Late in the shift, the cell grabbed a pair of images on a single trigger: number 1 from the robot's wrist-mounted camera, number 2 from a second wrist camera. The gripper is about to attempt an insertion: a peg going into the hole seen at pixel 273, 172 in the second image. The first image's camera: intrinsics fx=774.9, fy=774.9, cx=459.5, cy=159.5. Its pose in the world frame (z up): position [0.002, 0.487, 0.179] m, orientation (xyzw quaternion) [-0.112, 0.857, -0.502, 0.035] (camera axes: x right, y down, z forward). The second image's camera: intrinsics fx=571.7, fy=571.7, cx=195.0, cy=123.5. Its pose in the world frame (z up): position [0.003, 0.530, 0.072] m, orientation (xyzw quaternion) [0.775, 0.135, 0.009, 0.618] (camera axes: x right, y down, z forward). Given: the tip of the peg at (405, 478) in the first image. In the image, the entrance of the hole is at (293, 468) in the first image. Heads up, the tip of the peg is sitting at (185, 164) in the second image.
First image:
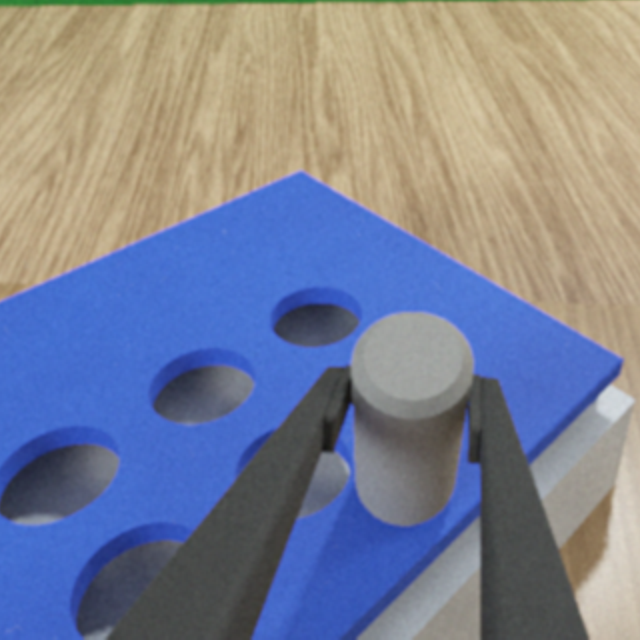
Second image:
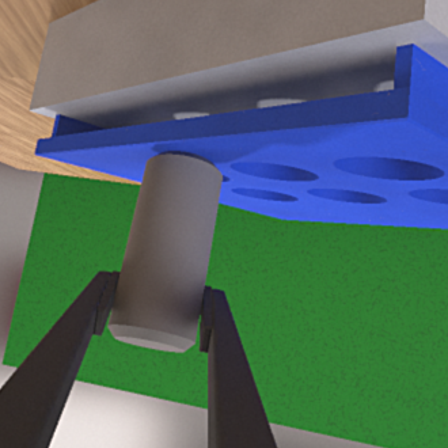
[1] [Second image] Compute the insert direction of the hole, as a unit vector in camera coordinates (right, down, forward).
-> [0.15, -0.96, 0.24]

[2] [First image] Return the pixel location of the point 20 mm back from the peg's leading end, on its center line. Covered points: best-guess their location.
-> (408, 428)

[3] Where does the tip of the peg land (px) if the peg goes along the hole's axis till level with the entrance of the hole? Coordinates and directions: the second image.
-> (186, 156)

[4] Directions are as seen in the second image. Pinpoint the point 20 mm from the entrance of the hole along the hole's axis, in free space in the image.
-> (264, 250)

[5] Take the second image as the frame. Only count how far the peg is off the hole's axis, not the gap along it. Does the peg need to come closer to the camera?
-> No.

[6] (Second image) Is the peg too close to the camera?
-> Yes.

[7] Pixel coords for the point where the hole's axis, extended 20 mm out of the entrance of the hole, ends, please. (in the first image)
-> (287, 397)

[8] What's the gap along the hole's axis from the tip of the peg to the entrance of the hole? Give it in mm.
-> 2.0 mm

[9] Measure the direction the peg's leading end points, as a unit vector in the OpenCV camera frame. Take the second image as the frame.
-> [0.17, -0.87, 0.45]

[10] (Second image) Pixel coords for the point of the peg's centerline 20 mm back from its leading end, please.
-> (170, 240)

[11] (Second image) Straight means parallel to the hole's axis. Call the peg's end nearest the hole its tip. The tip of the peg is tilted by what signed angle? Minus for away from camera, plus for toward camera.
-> -13°

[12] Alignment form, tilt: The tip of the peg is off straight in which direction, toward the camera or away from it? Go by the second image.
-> The tip is off straight by 13° away from the camera.

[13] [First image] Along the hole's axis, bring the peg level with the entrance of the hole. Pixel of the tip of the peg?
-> (405, 485)

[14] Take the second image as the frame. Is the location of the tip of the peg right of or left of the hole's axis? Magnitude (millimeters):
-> 22.7 mm left

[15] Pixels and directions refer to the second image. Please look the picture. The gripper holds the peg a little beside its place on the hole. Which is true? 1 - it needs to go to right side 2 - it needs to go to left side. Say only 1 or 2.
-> 1
